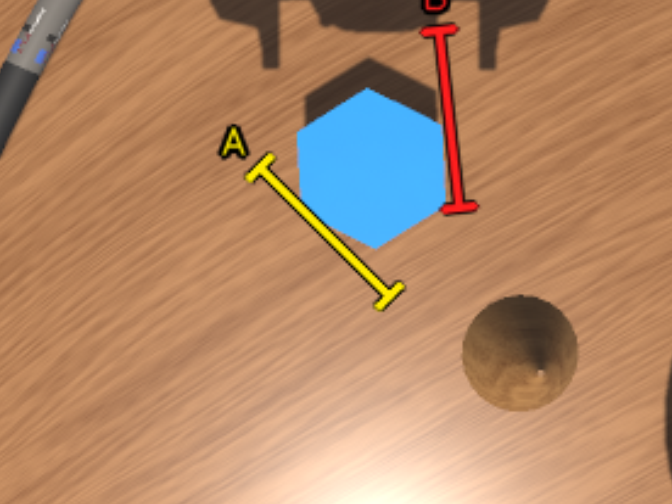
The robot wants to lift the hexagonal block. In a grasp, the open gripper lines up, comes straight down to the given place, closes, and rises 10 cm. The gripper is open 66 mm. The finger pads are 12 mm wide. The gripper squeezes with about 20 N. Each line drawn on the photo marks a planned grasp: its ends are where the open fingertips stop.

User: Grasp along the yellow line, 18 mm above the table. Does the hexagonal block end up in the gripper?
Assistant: No
